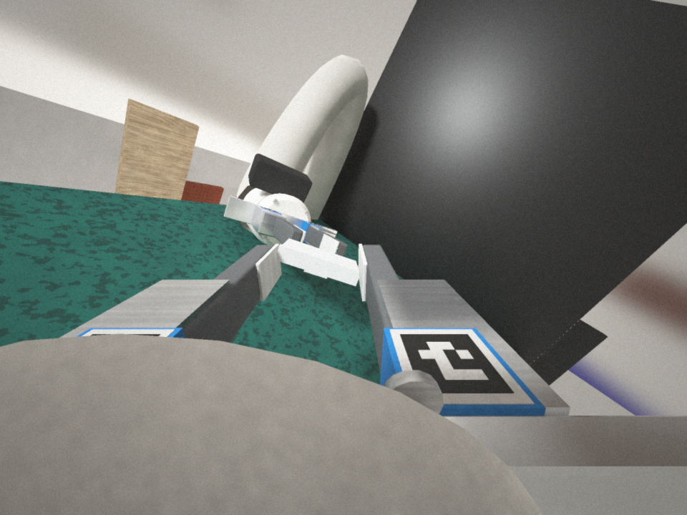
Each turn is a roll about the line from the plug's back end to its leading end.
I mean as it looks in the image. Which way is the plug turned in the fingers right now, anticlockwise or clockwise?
Clockwise
